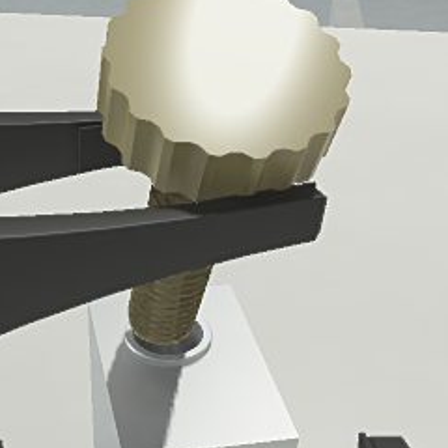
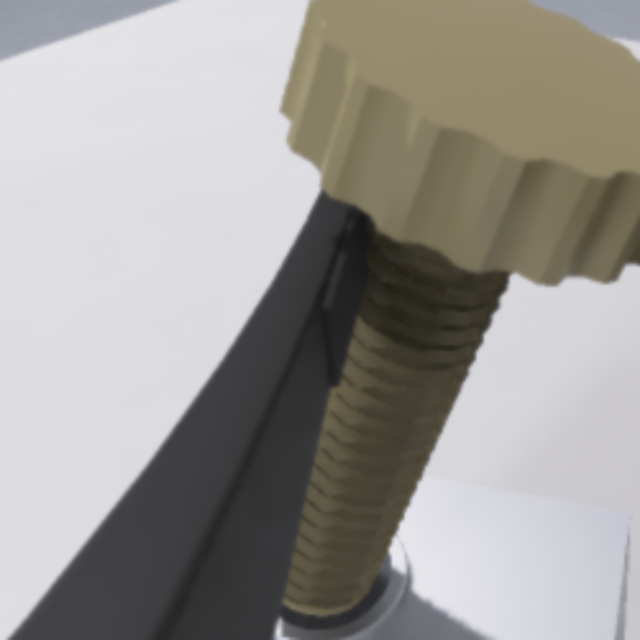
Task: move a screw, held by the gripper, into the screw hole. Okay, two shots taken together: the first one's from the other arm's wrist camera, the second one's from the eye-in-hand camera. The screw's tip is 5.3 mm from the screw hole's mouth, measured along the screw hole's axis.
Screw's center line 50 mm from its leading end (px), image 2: (411, 318)
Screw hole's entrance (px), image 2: (328, 571)
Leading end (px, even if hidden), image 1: (160, 317)
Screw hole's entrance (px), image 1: (168, 332)
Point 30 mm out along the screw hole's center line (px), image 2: (307, 426)
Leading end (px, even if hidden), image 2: (315, 559)
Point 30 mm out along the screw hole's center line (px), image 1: (171, 242)
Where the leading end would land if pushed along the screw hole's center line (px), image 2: (319, 582)
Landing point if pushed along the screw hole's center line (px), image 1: (159, 332)
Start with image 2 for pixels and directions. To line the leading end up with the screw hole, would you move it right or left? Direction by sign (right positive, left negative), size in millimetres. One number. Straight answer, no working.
1.6
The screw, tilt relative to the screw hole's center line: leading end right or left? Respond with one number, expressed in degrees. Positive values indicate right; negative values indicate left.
-20
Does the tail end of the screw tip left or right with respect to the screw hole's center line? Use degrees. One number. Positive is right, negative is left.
20
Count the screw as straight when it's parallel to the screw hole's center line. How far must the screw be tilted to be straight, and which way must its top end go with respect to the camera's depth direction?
8 degrees, top end away from the camera
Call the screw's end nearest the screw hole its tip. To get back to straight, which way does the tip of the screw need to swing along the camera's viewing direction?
Toward the camera
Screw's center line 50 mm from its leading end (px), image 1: (191, 200)
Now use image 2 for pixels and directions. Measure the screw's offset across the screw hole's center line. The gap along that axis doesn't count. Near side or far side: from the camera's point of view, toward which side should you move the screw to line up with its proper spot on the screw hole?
Far side
